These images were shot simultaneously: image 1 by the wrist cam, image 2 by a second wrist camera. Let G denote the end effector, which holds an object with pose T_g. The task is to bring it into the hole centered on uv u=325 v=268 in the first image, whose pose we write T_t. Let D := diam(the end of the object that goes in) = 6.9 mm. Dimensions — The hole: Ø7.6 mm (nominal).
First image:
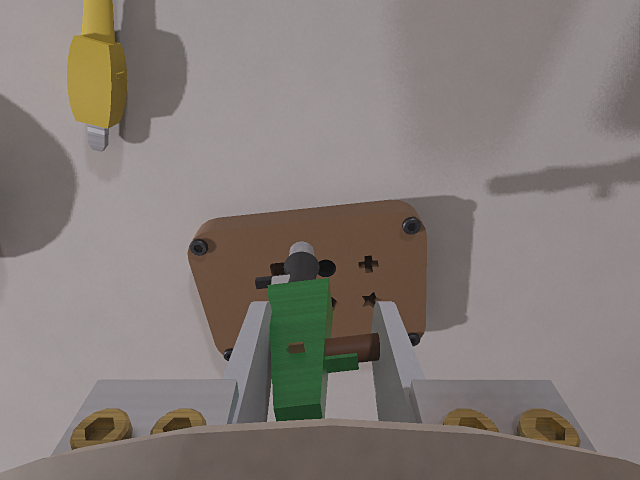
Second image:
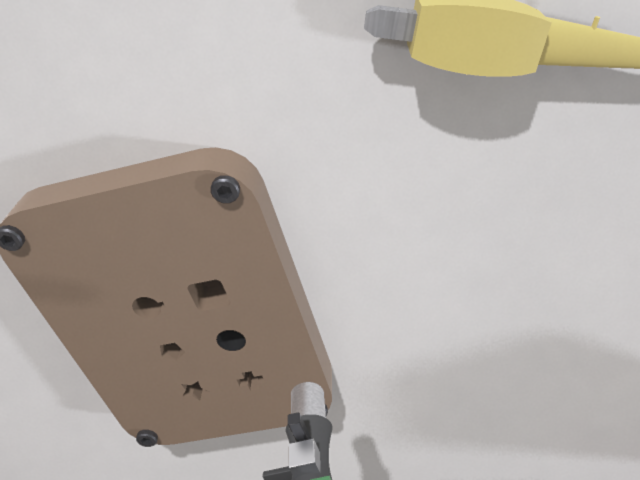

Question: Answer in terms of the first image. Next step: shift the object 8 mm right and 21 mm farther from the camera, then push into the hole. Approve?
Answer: Not yet. Swing the object's back end 4° farther from the camera, pivoting on its tip. Then make that move, and guide it straight in.
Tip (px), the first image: (301,252)
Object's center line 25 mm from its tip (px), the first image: (301,301)
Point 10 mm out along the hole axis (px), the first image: (326,284)
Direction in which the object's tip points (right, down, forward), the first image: [-0.03, -0.42, 0.91]
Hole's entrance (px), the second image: (231,340)
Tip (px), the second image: (307,392)
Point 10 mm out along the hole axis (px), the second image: (225,370)
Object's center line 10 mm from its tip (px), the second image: (309,433)
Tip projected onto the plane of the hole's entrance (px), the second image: (310,311)
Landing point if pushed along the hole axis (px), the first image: (304,214)

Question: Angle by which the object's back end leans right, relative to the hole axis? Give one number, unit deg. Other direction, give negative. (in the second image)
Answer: 5

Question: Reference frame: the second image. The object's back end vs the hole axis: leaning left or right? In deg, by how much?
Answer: 5° right
